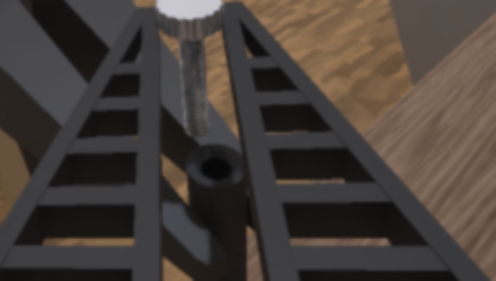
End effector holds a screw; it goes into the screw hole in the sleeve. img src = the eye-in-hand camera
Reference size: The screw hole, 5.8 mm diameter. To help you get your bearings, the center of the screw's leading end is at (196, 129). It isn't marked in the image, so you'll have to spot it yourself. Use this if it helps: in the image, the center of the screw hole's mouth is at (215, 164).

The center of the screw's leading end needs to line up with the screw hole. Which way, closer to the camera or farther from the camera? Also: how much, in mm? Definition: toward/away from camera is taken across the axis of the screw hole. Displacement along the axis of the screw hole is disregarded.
9.5 mm closer

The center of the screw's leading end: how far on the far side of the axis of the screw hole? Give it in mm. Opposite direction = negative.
9.5

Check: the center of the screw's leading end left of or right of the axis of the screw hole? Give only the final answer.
left

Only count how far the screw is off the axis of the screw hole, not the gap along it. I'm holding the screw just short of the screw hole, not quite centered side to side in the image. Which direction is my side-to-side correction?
Rightward.

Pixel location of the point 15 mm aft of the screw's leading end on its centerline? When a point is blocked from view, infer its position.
(193, 68)

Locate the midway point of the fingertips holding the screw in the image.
(189, 14)

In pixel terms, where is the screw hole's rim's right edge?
(231, 165)

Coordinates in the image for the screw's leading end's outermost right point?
(209, 129)

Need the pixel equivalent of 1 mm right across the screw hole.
5.4

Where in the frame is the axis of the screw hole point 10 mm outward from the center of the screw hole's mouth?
(214, 123)

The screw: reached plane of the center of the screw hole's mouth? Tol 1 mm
yes

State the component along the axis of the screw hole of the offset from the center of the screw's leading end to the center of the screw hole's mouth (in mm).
0.2

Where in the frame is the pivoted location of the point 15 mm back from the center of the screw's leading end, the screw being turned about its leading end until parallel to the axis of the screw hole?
(194, 68)

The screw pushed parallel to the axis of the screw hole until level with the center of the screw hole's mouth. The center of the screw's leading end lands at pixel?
(196, 129)

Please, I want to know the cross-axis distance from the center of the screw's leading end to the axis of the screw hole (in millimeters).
10.1

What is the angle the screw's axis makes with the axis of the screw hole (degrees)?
1
